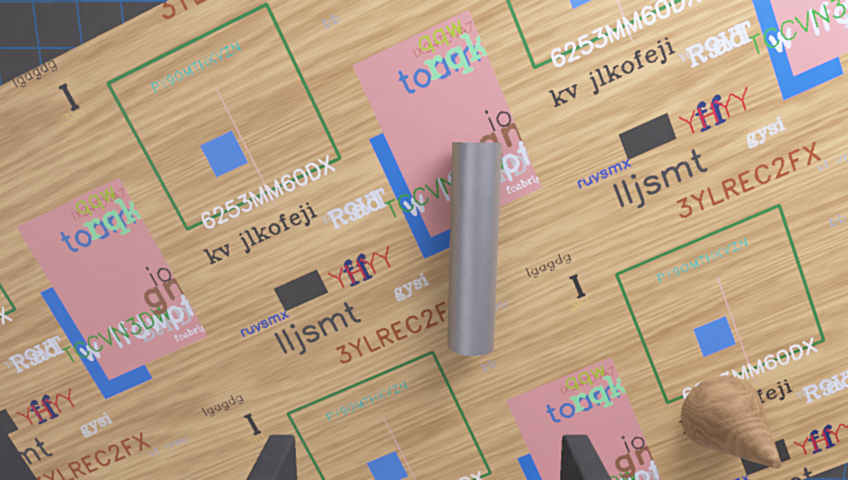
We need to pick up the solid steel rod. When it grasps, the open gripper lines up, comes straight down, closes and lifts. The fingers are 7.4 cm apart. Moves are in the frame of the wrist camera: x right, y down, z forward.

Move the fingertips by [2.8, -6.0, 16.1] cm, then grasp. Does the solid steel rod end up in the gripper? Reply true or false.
true

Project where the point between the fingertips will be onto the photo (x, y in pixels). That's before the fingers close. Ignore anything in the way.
[473, 248]

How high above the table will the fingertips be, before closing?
1.4 cm

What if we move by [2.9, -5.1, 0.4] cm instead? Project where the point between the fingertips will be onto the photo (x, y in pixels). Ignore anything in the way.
[530, 287]

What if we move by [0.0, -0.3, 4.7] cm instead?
[427, 404]
